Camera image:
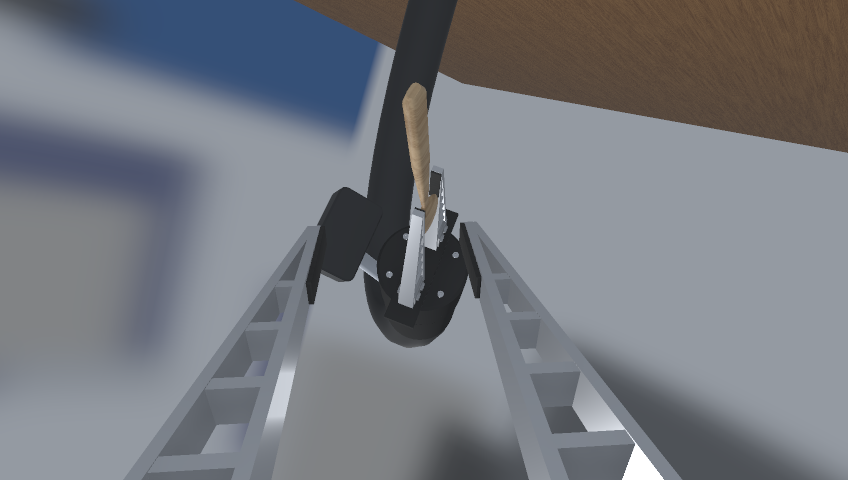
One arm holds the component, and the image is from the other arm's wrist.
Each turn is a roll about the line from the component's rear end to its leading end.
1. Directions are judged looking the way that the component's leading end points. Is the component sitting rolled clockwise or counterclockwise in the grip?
Counterclockwise
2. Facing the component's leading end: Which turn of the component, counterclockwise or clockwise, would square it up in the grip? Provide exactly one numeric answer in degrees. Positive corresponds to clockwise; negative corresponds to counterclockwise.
-8
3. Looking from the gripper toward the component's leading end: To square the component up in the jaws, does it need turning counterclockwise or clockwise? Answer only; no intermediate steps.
Clockwise
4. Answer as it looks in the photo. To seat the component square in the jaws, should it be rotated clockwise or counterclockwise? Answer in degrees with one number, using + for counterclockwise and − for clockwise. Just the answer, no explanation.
8
